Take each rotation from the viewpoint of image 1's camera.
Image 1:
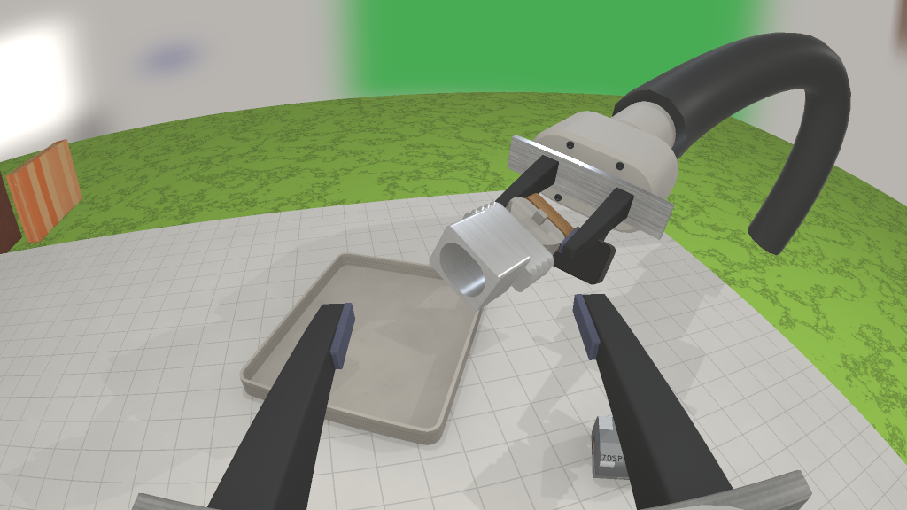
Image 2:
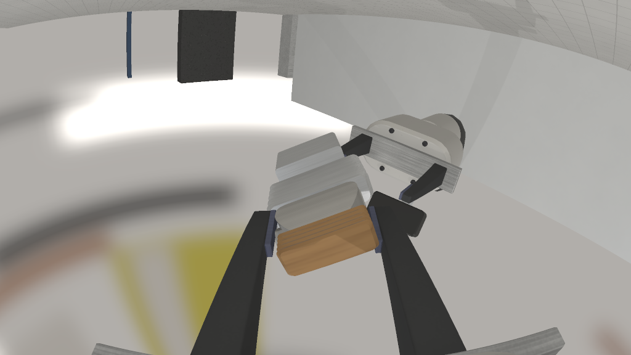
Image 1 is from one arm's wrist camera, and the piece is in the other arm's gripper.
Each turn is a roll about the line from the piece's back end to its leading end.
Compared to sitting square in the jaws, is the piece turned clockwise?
yes

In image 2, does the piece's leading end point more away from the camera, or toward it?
away

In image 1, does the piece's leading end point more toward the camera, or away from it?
toward

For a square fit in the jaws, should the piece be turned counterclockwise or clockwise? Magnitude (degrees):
counterclockwise, 18 deg
